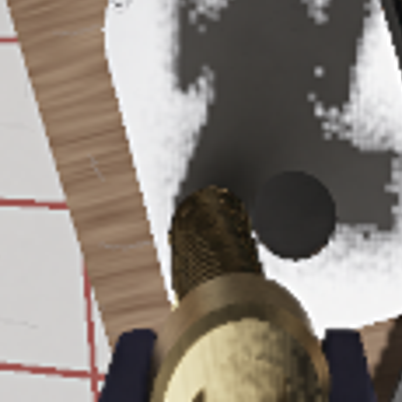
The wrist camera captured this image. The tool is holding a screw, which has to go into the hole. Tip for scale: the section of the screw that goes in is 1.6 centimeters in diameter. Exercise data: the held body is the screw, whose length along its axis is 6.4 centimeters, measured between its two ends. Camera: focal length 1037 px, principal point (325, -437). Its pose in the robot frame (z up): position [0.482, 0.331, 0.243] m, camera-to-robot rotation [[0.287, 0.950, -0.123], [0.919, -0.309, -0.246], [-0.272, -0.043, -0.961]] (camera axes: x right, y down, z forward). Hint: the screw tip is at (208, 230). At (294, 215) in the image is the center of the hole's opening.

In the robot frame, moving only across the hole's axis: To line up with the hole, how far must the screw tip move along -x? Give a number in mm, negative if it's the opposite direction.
-3
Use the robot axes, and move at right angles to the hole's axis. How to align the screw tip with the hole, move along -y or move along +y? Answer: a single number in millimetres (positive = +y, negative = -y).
16
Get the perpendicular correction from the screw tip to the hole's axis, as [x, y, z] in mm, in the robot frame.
[3.2, 15.6, -3.8]
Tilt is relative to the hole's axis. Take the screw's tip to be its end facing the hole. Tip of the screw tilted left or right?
Left
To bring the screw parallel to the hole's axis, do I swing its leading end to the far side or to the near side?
near side
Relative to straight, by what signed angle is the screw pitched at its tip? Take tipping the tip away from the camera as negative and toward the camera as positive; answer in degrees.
-9.9°
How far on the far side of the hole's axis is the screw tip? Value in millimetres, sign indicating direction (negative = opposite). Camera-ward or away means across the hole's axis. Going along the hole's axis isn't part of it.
5
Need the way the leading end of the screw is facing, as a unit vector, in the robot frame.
[0.05, -0.47, -0.88]
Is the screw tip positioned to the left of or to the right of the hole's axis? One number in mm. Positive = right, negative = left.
-16
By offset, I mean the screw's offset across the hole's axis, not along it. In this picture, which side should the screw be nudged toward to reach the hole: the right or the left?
It should be nudged toward the right.
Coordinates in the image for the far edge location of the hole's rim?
(284, 259)
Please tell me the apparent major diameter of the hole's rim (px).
91 px
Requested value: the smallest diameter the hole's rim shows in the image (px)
84 px
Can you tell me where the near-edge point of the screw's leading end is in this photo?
(217, 189)
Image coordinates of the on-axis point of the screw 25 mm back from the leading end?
(219, 286)
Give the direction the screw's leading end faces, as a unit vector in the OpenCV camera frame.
[-0.18, 0.23, 0.96]
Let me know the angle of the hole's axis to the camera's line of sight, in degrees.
25.9°
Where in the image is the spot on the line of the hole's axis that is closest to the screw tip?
(292, 223)
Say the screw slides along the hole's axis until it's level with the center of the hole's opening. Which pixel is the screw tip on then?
(210, 222)
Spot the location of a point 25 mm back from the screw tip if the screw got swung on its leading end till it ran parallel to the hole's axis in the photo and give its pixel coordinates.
(185, 308)
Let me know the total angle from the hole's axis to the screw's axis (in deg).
14.9°
